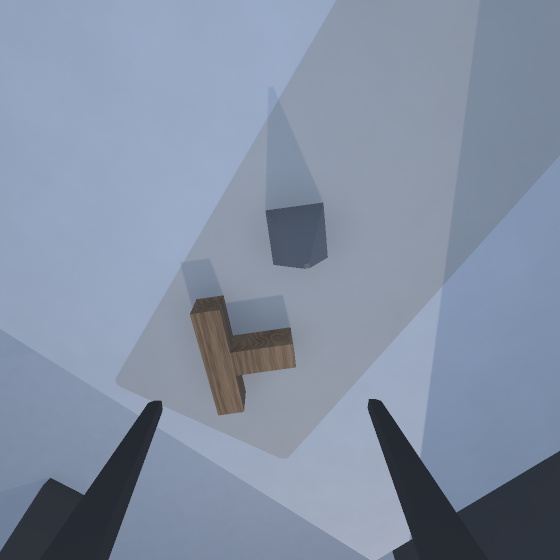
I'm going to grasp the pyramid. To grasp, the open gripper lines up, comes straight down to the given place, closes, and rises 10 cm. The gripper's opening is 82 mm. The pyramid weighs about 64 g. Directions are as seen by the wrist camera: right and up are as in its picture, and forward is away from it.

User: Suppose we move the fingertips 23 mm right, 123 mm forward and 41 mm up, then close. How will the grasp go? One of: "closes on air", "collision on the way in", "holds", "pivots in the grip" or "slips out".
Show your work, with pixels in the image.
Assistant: Open fingertips: (249, 291) and (357, 291)
Their height above the table: 58 mm
Way in: clear.
Between the pads: nothing. They close 17 mm to the side of it.
Answer: closes on air

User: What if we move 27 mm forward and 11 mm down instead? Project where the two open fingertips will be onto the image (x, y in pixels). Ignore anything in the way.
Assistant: (181, 407) and (353, 406)

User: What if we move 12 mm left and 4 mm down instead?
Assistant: (131, 416) and (338, 414)

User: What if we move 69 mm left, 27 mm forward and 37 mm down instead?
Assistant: (36, 463) and (211, 460)

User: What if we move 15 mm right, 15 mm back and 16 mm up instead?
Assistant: (190, 375) and (420, 374)

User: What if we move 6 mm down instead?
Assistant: (162, 421) and (368, 419)

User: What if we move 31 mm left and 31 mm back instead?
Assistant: (25, 442) and (294, 438)

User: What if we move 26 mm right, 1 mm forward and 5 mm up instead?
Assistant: (229, 390) and (432, 389)

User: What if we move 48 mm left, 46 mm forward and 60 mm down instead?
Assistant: (100, 487) and (256, 484)
